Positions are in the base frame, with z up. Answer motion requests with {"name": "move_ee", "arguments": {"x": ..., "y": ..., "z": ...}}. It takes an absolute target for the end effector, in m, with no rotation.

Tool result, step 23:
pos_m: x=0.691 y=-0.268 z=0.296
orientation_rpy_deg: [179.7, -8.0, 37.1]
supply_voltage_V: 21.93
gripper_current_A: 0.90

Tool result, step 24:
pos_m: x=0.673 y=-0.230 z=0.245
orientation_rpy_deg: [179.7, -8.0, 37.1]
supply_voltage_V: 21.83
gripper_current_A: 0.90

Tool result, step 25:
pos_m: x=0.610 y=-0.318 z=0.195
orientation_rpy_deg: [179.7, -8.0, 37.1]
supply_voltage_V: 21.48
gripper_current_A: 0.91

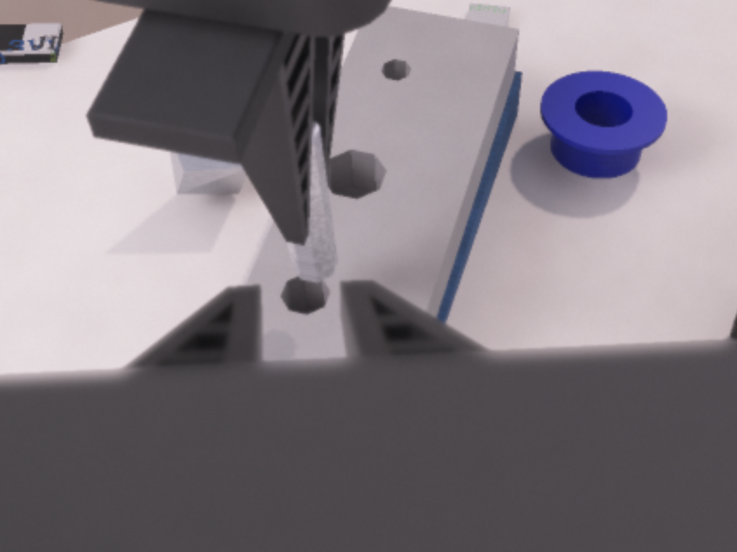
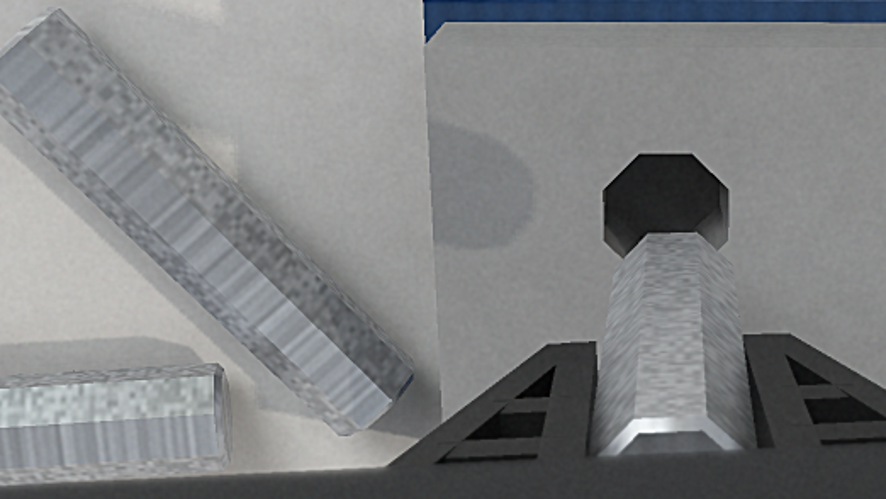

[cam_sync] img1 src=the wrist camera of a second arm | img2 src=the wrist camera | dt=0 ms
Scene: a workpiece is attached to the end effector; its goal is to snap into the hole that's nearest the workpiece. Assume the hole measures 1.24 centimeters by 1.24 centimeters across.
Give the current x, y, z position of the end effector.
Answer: x=0.610 y=-0.318 z=0.195
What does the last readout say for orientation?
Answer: [179.7, -8.0, 37.1]
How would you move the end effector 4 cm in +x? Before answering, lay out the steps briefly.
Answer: Now at x=0.610 y=-0.318 z=0.195
Move by x=0.040 y=0.000 z=0.000
x: 0.610 + 0.040 = 0.650
y: -0.318 + 0.000 = -0.318
z: 0.195 + 0.000 = 0.195
Final answer: {"name": "move_ee", "arguments": {"x": 0.650, "y": -0.318, "z": 0.195}}
